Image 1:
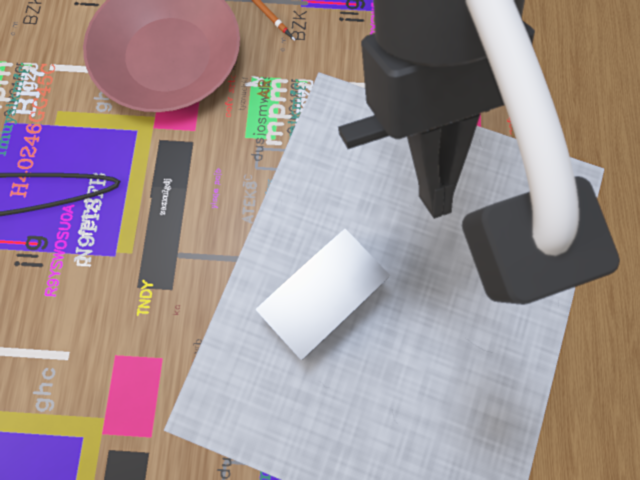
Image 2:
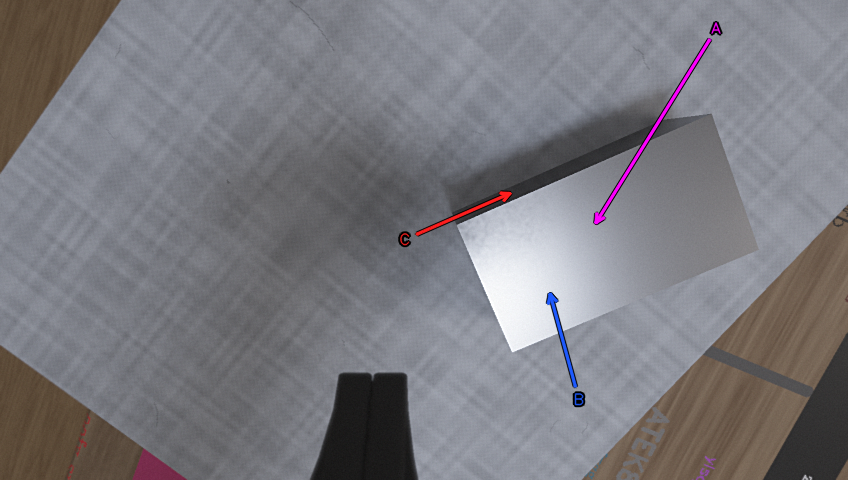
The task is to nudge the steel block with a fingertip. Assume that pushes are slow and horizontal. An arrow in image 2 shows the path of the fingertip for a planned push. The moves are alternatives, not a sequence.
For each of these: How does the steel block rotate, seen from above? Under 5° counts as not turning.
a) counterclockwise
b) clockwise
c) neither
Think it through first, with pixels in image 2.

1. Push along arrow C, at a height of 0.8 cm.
Center of mass: (591, 229)
Path: (417, 234) to (509, 193)
Looking along the push, its line passes 2.6 cm left of the center of mass.
Pushing on the left turns it clockwise.
Answer: b

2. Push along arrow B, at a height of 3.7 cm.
Center of mass: (591, 229)
Path: (575, 386) to (550, 294)
Looking along the push, its line passes 2.6 cm left of the center of mass.
Pushing on the left turns it clockwise.
Answer: b
